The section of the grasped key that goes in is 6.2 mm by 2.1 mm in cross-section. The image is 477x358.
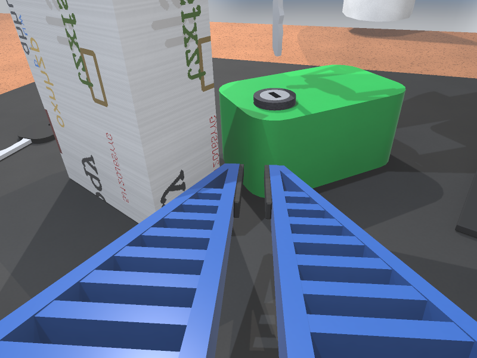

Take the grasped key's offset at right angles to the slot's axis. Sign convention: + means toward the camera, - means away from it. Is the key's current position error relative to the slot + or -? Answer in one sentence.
The error is -.
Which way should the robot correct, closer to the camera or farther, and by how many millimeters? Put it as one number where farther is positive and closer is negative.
-16.5 mm
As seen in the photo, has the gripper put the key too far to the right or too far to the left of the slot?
It has put it too far to the right.
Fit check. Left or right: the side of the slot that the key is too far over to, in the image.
Right
